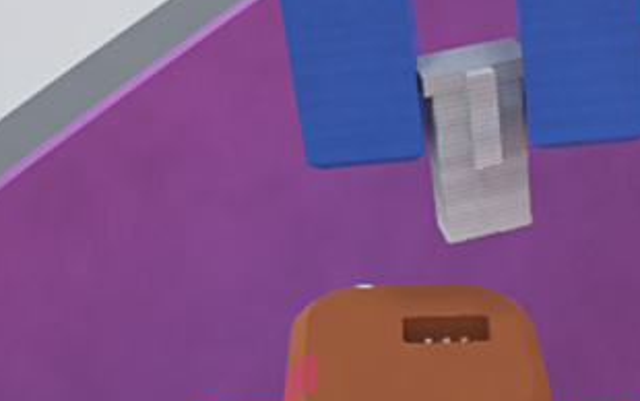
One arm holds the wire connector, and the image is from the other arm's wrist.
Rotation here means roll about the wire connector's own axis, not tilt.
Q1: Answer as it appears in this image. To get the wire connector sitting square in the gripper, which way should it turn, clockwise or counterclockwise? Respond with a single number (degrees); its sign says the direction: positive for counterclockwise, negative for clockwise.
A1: -16
